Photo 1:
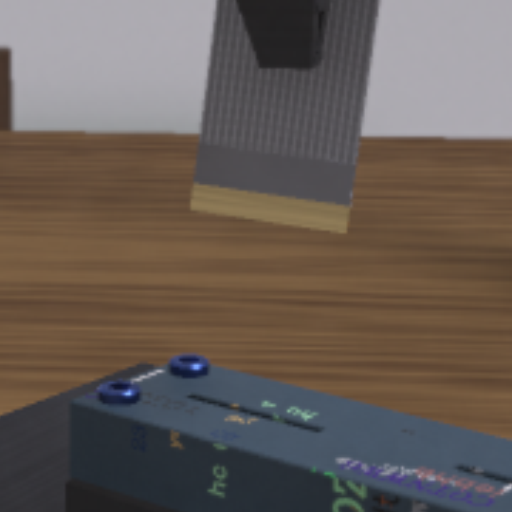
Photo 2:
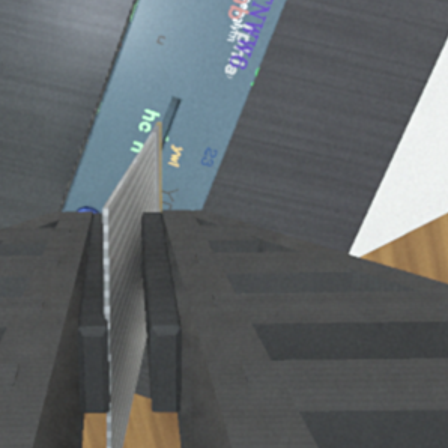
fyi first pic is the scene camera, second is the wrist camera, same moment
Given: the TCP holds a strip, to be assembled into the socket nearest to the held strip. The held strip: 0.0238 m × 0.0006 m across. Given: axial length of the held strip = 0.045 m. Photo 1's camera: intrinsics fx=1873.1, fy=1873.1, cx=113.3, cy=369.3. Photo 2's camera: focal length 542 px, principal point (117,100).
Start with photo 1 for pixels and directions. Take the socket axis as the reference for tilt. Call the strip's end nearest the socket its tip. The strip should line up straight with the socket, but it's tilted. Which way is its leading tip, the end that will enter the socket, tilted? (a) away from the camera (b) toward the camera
b

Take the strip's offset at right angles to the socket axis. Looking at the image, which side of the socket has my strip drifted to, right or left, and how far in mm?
Right, 1.6 mm

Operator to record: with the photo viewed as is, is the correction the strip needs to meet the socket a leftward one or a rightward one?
Leftward

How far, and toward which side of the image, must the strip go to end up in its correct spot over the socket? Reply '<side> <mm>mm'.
left 1.6mm

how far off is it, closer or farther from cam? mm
farther, 1.2 mm

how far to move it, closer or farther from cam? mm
closer, 1.2 mm

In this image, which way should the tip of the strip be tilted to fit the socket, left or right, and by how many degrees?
Right, 6 degrees

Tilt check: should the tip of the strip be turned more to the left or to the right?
right
